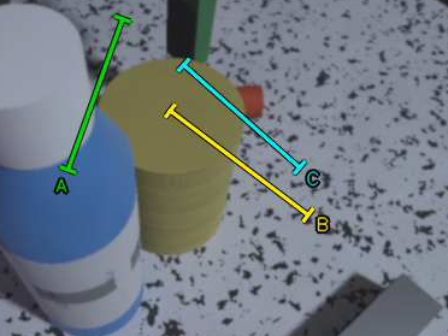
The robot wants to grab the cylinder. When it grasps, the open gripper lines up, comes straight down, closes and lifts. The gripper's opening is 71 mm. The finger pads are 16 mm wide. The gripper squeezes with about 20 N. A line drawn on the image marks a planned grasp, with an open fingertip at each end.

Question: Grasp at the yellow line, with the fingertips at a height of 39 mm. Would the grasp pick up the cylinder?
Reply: No.
